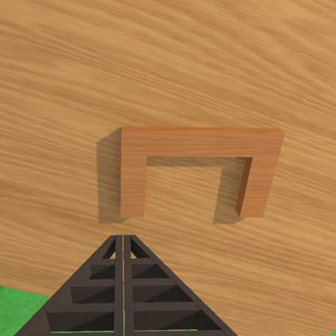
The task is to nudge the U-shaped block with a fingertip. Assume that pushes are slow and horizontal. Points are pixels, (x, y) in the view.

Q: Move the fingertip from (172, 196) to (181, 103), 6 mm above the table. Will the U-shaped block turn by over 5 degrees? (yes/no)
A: yes
